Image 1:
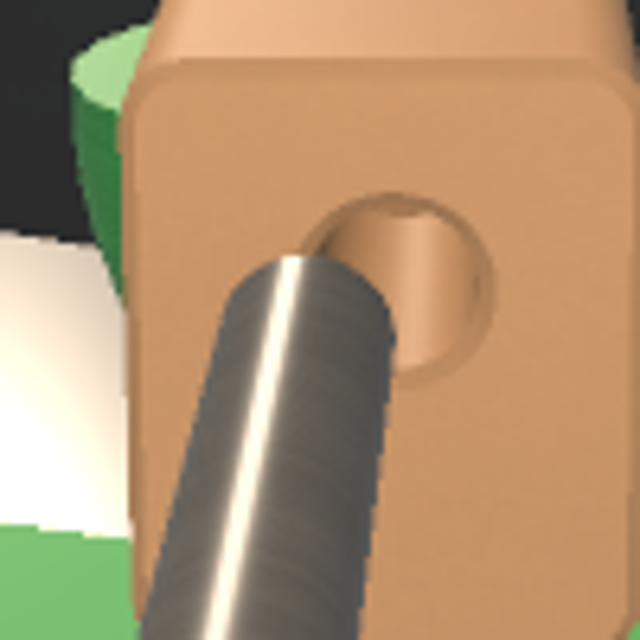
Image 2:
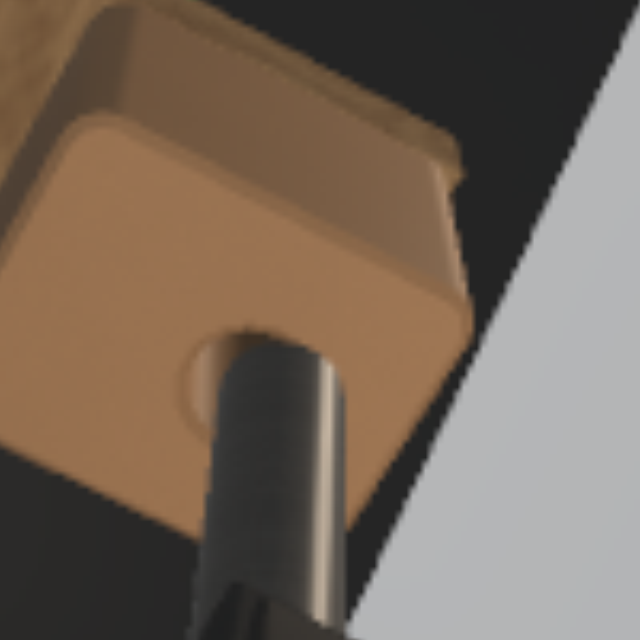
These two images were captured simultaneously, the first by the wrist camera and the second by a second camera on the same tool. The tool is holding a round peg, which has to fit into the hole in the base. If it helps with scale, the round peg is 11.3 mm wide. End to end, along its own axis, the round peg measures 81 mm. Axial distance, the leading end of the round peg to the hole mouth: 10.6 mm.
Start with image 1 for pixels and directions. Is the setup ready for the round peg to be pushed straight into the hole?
No. Tilt the round peg's rear end 3° toward the camera, pivoting on its tip. Move the round peg 5.2 mm right. Then slide it straight in.
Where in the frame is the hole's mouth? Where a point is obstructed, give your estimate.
[393, 292]
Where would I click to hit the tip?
[307, 338]
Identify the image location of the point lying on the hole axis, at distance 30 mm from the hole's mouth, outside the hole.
[381, 459]
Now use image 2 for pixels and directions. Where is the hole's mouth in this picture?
[248, 391]
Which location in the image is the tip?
[281, 400]
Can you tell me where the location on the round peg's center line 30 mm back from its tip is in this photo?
[272, 553]
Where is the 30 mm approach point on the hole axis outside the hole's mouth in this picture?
[247, 550]
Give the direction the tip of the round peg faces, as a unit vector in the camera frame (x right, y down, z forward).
[-0.04, -0.31, 0.95]
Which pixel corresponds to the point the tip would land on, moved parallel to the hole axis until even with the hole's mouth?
[280, 350]
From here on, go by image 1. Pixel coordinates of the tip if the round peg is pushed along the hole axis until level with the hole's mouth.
[314, 285]
